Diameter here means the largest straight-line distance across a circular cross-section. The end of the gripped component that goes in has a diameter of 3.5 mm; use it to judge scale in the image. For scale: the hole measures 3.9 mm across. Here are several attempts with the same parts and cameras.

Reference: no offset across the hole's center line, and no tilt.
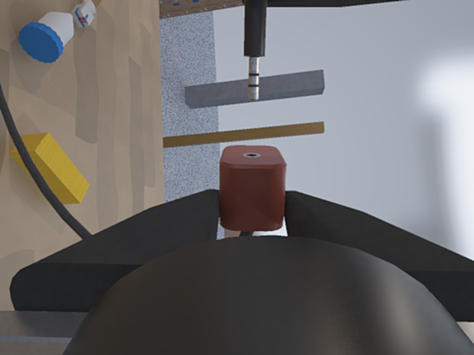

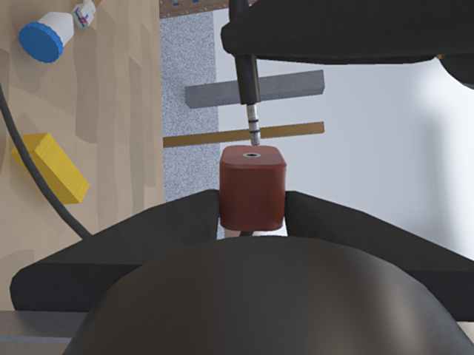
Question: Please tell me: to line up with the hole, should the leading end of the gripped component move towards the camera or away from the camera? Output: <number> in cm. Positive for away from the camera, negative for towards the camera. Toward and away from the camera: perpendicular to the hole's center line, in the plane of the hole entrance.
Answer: 0.34
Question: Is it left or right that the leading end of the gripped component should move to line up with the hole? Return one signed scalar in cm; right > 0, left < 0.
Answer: -0.14
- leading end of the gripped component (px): (256, 144)
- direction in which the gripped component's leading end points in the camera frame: [0.14, 0.95, 0.27]

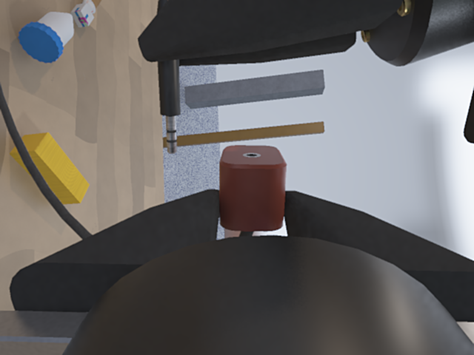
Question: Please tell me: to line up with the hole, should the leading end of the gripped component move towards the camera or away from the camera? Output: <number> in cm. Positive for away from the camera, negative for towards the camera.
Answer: -0.38
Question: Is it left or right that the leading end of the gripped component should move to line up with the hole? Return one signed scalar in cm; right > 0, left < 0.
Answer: 2.87
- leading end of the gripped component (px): (172, 152)
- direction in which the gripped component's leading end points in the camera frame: [-0.03, 0.93, 0.36]

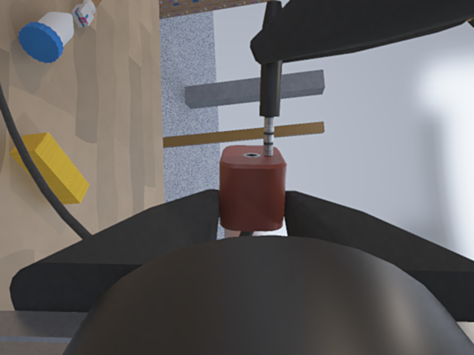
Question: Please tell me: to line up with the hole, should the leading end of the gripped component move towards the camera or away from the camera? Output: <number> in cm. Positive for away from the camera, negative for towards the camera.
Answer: 0.12
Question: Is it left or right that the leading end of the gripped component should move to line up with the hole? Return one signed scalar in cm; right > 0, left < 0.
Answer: -0.57
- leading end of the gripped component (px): (267, 156)
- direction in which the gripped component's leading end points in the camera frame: [-0.01, 0.96, 0.29]

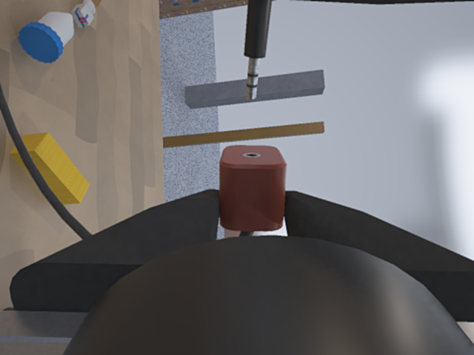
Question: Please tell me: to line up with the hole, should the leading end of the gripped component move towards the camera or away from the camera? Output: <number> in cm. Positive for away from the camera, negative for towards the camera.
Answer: -0.08
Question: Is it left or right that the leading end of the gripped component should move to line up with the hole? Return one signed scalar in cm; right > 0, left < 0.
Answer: 0.09
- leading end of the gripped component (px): (250, 98)
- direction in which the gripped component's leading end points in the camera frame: [-0.06, 0.83, 0.55]

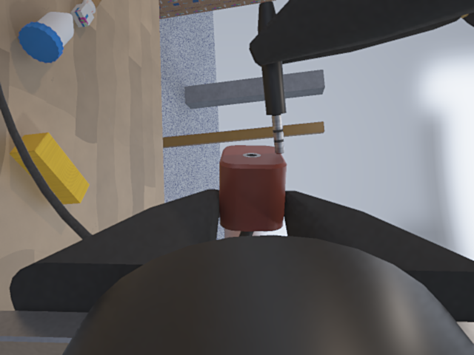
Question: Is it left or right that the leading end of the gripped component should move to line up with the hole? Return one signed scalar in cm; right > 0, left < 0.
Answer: -1.00
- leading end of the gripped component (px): (279, 153)
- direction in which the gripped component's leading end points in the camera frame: [0.13, 0.96, 0.26]
